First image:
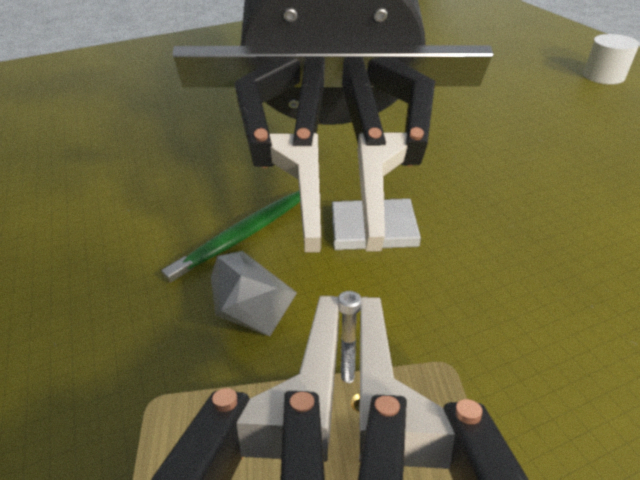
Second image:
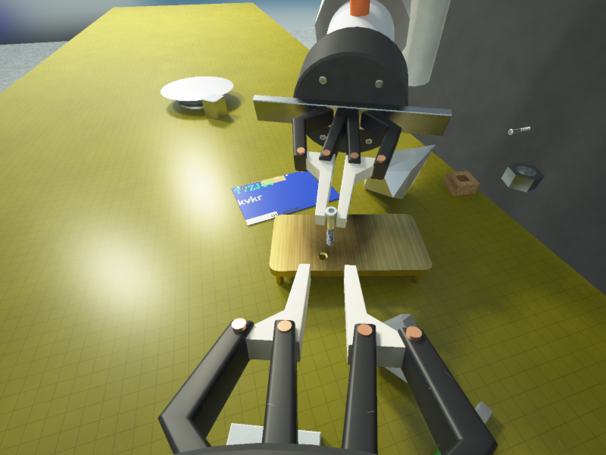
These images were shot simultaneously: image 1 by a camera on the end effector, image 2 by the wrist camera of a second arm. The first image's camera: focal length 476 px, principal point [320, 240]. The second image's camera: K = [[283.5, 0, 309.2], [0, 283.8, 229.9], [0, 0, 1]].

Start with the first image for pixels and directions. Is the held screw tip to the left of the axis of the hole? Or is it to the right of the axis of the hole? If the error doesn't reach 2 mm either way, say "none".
Left
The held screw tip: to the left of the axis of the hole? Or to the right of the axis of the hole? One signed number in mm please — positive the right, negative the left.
-4
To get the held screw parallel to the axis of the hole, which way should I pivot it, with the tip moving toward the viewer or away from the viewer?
Away
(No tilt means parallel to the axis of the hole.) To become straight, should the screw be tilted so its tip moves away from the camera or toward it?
It should be tilted so its tip moves away from the camera.
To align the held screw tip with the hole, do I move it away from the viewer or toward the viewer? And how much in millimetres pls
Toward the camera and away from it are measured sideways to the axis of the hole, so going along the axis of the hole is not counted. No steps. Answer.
0 mm
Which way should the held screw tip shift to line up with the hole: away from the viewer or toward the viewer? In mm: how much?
0 mm
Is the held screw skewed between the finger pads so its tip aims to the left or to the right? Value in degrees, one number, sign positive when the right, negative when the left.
-1
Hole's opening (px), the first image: [360, 403]
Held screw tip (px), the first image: [347, 377]
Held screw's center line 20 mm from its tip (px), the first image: [348, 327]
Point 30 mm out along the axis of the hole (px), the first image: [363, 347]
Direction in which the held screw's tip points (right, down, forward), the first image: [0.01, 0.85, 0.53]
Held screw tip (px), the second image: [330, 242]
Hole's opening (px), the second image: [322, 256]
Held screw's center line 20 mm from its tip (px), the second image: [330, 222]
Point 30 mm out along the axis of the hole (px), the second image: [324, 221]
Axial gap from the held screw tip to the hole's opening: 14 mm
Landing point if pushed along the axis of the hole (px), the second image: [328, 257]
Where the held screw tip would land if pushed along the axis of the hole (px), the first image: [347, 401]
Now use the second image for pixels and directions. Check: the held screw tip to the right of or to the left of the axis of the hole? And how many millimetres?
4 mm right
